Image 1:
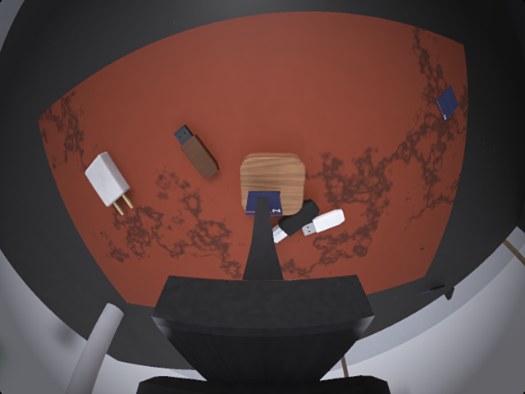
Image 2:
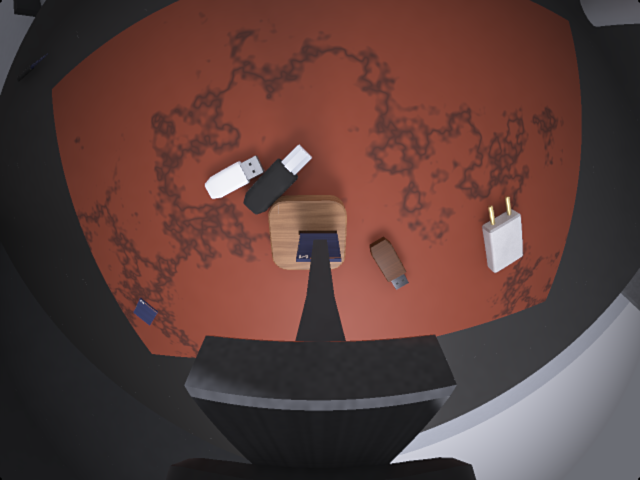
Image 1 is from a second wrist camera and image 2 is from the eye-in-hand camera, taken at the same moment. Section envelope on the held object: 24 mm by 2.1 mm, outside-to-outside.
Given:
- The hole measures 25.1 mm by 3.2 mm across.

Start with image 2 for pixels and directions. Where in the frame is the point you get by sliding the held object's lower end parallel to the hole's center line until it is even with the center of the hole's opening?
[318, 234]

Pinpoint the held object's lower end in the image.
[318, 234]

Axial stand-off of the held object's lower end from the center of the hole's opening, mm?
1.5 mm

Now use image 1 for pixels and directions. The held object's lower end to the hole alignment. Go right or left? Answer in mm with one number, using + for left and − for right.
-0.7

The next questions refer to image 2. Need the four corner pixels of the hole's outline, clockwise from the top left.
[298, 230], [337, 230], [337, 234], [298, 235]

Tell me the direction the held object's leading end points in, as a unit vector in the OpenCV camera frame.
[0.00, -0.44, 0.90]

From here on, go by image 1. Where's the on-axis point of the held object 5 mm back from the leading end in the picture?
[263, 195]

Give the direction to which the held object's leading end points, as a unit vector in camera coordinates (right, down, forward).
[0.00, -0.44, 0.90]

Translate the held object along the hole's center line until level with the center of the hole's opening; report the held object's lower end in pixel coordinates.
[263, 192]

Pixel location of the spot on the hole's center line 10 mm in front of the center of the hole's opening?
[264, 198]

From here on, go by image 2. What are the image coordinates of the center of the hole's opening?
[317, 232]

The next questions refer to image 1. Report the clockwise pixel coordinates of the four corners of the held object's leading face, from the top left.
[248, 191], [279, 191], [278, 194], [248, 194]

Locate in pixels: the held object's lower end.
[263, 192]

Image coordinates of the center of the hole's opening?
[264, 193]

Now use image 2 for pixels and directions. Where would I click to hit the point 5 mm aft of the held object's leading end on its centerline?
[318, 238]
